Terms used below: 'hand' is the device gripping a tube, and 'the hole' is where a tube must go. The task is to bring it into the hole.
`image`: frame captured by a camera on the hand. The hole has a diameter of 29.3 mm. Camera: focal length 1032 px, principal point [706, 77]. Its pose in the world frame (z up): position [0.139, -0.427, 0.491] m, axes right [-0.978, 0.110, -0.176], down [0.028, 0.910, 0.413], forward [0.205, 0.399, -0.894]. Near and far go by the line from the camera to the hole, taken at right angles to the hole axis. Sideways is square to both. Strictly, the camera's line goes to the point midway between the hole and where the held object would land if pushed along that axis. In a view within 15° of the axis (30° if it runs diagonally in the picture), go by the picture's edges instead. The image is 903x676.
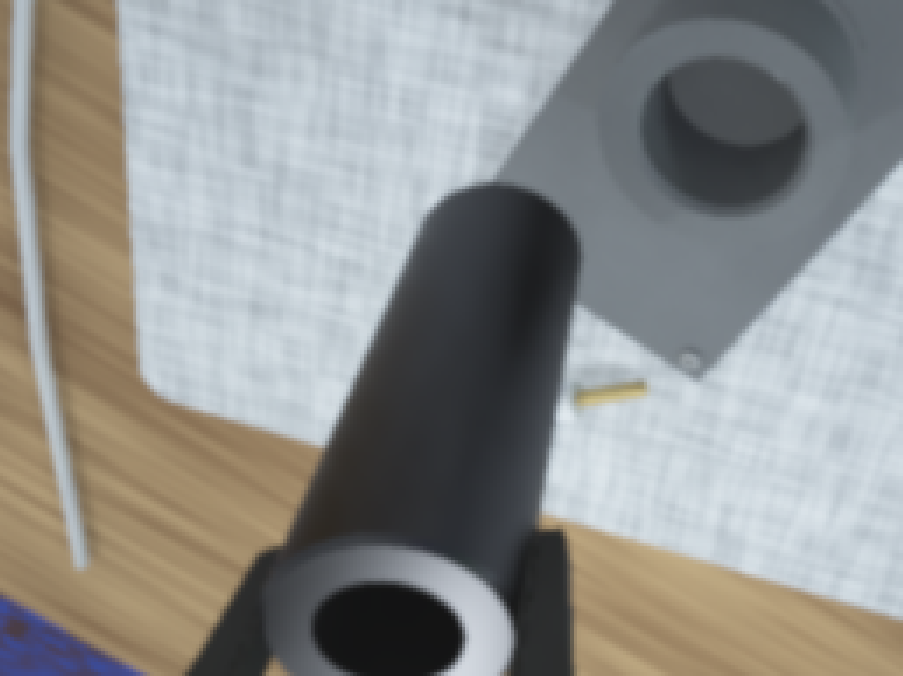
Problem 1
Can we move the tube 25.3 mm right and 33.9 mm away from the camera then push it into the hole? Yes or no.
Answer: No. That move goes the wrong way. Swing the tube's back end 10° left and 5° away from the camera, pivoting on its leading end. Shift the tube 25.3 mm right and 33.9 mm toward the camera. Then push it straight in.
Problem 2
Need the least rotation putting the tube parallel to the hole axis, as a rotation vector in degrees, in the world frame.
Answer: [1, 11, 0]
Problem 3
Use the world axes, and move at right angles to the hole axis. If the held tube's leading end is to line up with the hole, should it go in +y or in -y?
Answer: -y
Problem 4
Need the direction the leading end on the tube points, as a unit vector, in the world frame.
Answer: [0.19, -0.02, -0.98]
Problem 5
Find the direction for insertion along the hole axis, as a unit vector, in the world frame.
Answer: [0.00, 0.00, -1.00]
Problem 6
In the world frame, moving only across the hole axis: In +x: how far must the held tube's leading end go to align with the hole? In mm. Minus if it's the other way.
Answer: -39.3
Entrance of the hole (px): [721, 137]
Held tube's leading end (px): [499, 254]
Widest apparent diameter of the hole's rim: 170 px
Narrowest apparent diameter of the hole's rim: 147 px
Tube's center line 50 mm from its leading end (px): [436, 471]
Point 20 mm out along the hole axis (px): [700, 198]
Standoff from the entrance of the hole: 12.3 mm
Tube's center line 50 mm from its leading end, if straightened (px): [365, 468]
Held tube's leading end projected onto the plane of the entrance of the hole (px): [523, 216]
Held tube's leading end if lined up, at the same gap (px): [708, 173]
